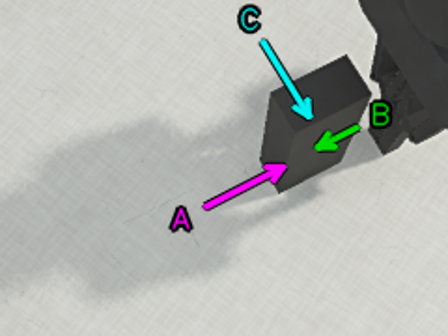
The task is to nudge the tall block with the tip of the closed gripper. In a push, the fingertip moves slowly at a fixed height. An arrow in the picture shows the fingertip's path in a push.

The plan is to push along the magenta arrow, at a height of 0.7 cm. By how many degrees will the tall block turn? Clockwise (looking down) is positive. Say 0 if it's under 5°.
0

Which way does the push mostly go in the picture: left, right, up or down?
right
